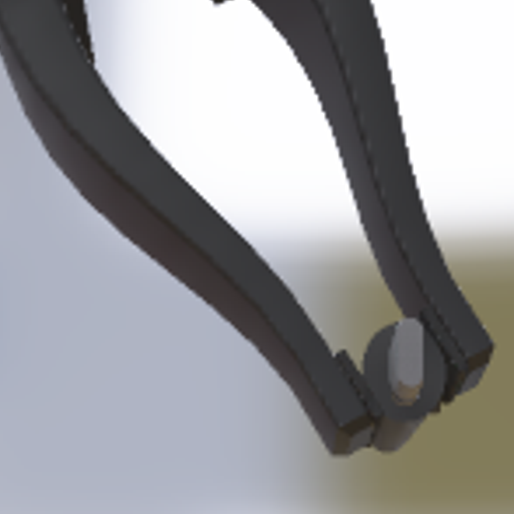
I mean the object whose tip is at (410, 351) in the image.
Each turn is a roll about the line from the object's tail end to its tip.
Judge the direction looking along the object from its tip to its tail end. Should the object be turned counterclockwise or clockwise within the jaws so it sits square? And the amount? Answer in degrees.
31° counterclockwise
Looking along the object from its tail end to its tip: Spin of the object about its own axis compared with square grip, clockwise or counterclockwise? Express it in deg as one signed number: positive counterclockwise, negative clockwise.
31
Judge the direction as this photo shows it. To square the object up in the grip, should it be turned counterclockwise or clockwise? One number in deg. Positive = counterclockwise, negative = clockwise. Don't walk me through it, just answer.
31
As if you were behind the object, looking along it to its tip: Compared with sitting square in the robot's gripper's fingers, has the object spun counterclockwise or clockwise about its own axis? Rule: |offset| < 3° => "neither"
counterclockwise
